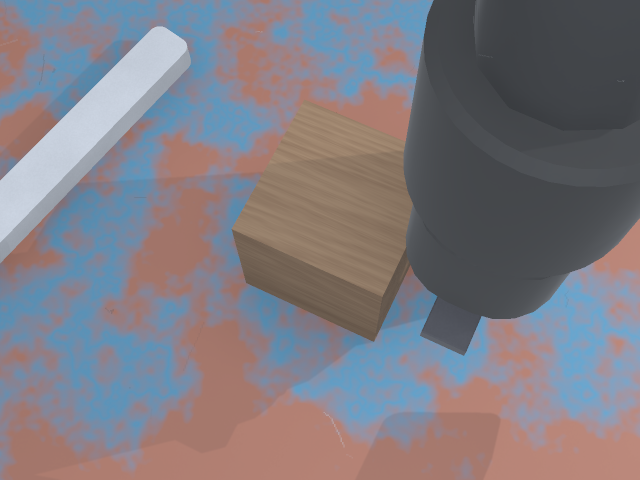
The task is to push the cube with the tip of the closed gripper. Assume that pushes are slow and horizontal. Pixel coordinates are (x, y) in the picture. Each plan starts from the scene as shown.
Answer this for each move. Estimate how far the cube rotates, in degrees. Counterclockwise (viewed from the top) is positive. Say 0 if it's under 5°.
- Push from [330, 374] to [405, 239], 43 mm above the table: 41
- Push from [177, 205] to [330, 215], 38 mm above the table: 0
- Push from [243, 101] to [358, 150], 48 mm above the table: -26
